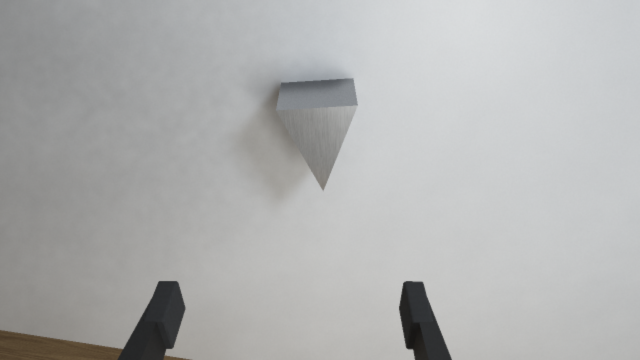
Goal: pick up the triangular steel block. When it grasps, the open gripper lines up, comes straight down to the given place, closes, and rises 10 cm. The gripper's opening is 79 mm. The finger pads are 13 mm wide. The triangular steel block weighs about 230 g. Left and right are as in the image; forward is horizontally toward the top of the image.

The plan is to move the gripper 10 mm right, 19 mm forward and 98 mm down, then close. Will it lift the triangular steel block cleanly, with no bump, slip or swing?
Yes.
